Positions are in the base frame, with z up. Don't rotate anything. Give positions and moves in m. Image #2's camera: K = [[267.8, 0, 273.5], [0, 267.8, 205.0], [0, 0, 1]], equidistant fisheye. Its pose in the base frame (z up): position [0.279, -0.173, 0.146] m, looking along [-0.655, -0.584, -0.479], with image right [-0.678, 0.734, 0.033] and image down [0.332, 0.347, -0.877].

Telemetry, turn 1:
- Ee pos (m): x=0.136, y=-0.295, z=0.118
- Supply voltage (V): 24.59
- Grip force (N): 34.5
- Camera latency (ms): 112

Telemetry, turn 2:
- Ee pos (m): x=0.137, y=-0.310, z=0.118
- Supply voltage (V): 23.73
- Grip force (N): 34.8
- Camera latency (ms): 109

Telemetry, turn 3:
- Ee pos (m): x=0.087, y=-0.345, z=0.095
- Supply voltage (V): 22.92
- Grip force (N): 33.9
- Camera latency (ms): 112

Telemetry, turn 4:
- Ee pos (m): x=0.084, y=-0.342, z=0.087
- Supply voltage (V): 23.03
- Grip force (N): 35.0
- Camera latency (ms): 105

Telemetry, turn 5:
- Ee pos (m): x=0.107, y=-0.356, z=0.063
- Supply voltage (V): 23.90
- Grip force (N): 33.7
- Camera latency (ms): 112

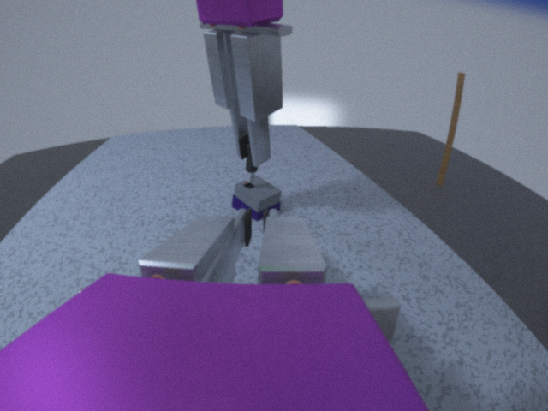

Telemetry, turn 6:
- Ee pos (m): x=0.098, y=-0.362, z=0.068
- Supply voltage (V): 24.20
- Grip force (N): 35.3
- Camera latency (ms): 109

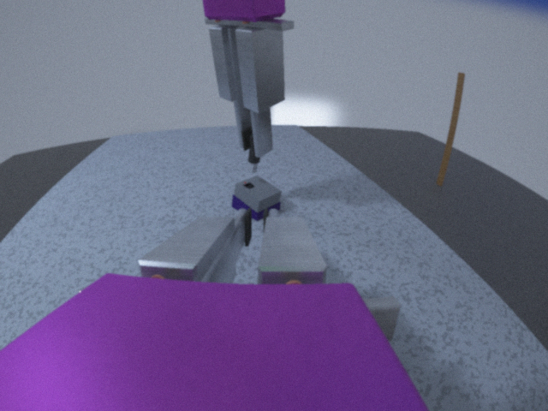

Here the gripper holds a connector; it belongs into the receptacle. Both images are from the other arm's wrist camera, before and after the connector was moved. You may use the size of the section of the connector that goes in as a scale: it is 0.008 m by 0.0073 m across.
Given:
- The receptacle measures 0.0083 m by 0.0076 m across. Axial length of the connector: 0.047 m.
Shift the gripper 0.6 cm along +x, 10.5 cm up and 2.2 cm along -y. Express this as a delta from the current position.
x=0.006, y=-0.022, z=0.105
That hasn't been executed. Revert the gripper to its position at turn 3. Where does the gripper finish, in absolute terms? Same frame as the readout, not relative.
x=0.087, y=-0.345, z=0.095
